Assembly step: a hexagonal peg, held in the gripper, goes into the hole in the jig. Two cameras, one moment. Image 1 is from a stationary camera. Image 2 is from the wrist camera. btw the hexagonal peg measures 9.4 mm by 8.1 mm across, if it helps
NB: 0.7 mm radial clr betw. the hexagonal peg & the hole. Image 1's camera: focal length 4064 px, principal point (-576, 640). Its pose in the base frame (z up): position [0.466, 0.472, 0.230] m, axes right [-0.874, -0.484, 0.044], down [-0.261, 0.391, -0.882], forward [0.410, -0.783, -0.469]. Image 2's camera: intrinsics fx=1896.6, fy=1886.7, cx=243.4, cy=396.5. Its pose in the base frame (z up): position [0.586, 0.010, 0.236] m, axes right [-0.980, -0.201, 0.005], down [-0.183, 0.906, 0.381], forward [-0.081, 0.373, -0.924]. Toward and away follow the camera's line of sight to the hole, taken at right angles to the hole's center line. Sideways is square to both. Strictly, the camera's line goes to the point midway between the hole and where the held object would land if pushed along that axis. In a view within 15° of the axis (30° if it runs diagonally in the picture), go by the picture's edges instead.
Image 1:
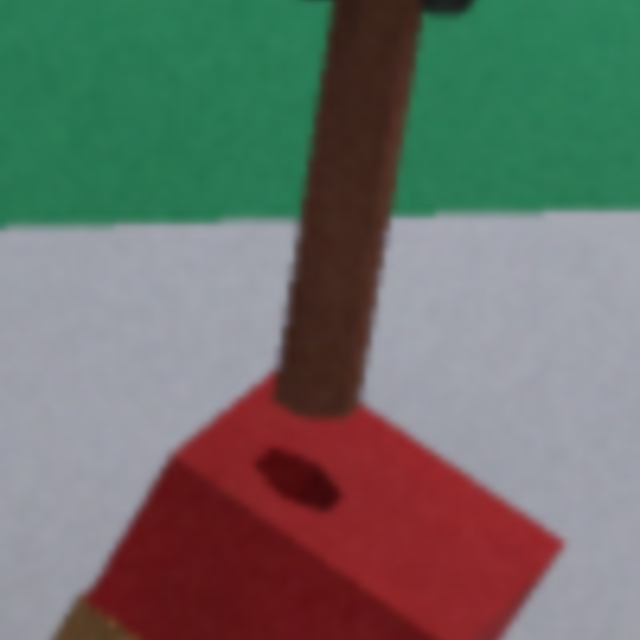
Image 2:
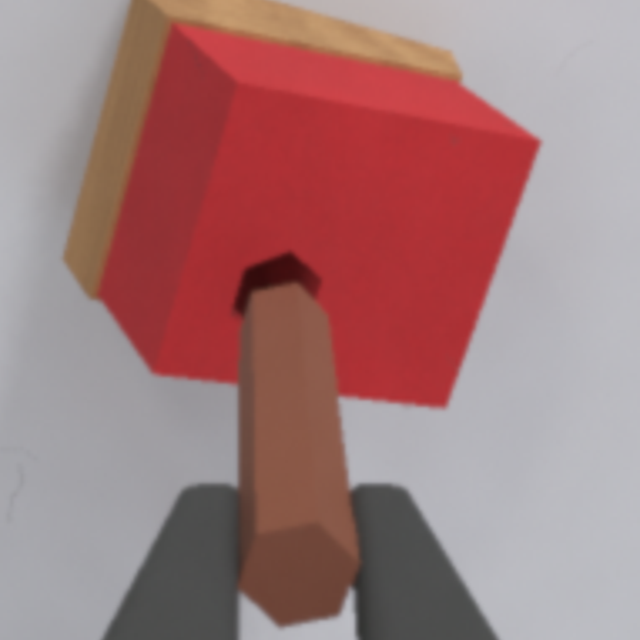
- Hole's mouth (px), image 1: (298, 479)
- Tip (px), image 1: (315, 403)
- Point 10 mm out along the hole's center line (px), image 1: (342, 409)
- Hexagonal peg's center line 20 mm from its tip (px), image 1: (343, 228)
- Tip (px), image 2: (283, 324)
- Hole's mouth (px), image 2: (276, 296)
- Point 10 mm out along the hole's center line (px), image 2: (311, 335)
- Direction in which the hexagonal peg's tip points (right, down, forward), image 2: [0.00, -0.36, 0.93]
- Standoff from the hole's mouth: 8.6 mm
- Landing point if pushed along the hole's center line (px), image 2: (254, 290)
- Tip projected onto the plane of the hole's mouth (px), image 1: (278, 464)
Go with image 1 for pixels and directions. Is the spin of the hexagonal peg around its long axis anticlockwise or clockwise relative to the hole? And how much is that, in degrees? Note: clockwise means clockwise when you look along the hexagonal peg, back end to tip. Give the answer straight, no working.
Clockwise, 2°
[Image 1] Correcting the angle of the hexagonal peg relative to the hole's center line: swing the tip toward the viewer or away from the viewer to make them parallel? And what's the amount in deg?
Away, 4°
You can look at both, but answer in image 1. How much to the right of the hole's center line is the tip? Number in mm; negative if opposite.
-2.7
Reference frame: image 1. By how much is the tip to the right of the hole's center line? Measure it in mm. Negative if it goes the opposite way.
-2.7
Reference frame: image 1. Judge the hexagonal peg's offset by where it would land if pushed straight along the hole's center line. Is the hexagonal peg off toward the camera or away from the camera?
away from the camera
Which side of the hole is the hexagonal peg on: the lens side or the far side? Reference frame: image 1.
the far side
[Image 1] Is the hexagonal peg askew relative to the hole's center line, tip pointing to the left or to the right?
Right
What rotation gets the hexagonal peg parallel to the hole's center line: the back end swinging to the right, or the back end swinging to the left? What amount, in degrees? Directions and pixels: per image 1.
Right, 21°
